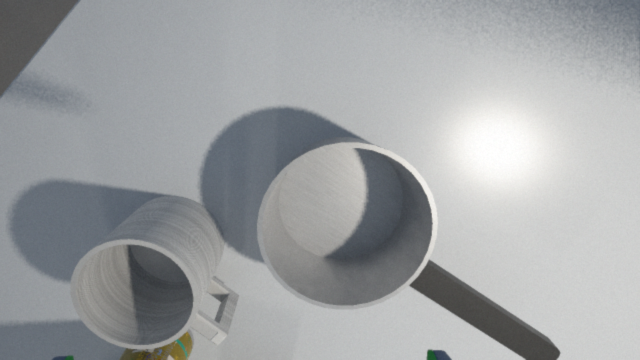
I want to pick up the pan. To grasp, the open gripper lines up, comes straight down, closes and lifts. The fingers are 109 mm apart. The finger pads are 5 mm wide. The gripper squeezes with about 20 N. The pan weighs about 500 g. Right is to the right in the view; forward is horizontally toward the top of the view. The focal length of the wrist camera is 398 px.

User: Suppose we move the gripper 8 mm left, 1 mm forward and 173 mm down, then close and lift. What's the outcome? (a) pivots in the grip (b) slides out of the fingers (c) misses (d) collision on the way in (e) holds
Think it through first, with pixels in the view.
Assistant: Open fingertips: [197, 188] and [348, 188]
Their height above the table: 41 mm
Way in: clear.
The fingers overlap it by 22 mm from their tips.
Width at the pads: 7 mm
Once gripped, the pads press on it about 25° from head-on.
Weight: about 500 g
Center of mass: [354, 219], 70 mm horizontally from the middle of where it's gripped
That's more twist than the pads can resist.
Answer: a
